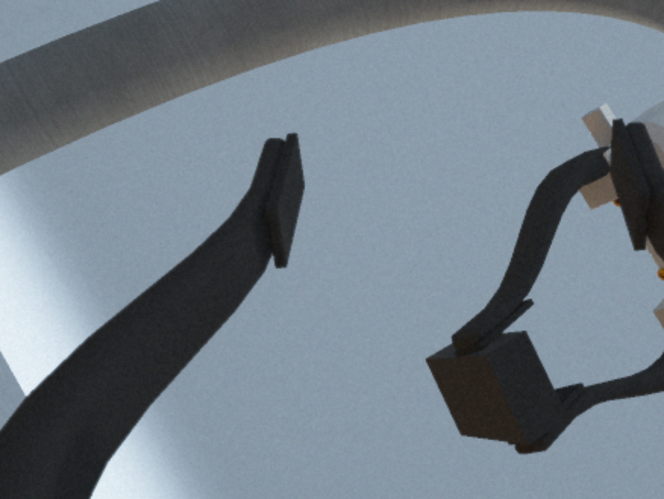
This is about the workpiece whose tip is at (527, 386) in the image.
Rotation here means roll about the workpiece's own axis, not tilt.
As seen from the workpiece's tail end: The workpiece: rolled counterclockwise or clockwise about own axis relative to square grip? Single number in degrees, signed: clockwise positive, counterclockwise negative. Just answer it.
-6

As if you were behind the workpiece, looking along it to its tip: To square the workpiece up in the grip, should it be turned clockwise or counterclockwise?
Clockwise

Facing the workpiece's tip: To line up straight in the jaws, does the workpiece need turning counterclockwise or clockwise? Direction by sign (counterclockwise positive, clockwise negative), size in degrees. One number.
6
